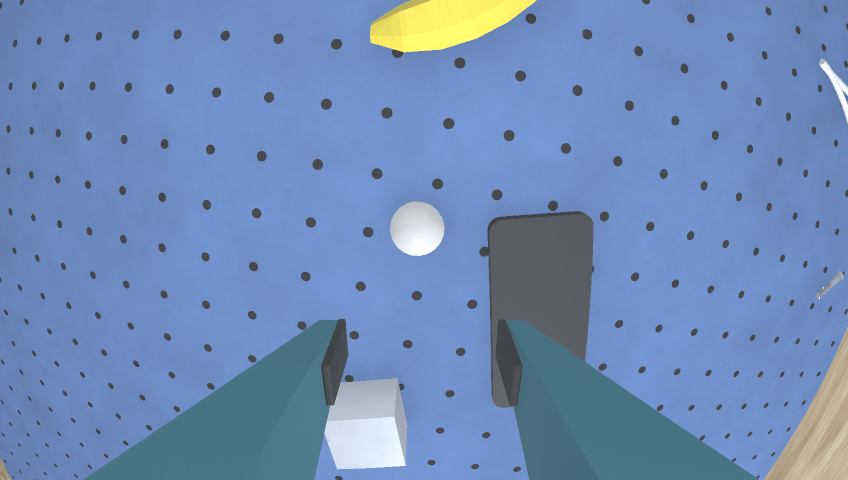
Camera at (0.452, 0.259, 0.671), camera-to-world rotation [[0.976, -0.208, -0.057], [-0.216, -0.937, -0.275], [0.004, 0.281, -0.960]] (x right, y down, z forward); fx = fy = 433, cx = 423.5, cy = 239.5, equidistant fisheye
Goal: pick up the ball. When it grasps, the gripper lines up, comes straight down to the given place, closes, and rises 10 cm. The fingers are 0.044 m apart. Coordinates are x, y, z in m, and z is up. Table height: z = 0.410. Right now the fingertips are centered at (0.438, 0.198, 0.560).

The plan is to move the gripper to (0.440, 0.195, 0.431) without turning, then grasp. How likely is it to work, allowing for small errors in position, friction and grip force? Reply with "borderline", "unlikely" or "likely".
borderline

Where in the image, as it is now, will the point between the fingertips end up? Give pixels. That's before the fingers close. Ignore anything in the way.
(427, 231)

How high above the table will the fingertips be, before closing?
0.021 m

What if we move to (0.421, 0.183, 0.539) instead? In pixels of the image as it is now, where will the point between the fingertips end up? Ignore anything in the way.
(385, 354)

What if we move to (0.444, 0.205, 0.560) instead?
(437, 313)

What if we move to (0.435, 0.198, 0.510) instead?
(415, 278)

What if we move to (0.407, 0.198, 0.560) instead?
(322, 355)
